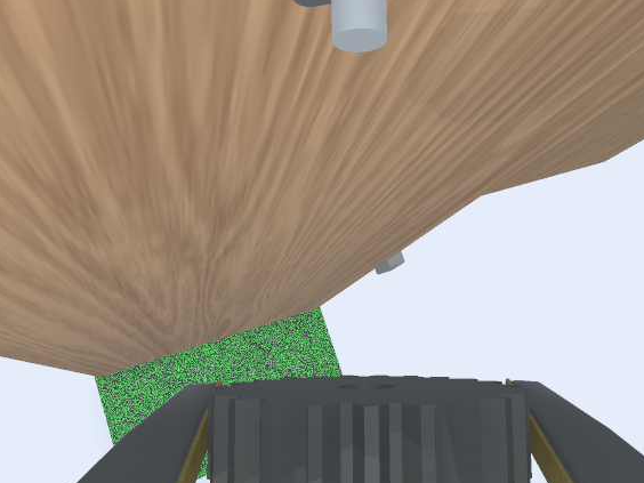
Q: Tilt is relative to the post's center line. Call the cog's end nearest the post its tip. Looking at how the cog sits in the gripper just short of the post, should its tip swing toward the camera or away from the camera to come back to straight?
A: Its tip should swing 4° toward the camera.

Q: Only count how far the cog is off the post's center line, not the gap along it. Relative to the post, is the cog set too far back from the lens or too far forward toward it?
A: Too far forward toward the lens, 1.9 mm.

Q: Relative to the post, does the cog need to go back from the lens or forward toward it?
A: Back from the lens, 1.9 mm.

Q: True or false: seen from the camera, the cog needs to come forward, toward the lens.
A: False
